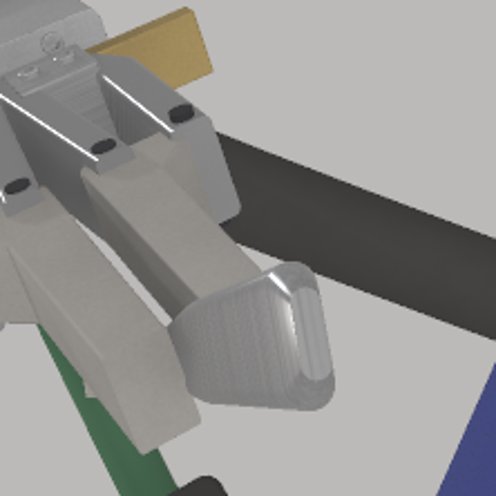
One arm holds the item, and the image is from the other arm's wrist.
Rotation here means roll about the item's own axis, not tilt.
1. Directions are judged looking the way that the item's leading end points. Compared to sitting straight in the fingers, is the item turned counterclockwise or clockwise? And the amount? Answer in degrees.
counterclockwise, 17°
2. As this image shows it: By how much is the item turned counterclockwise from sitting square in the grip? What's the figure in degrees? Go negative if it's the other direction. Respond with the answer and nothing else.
-17
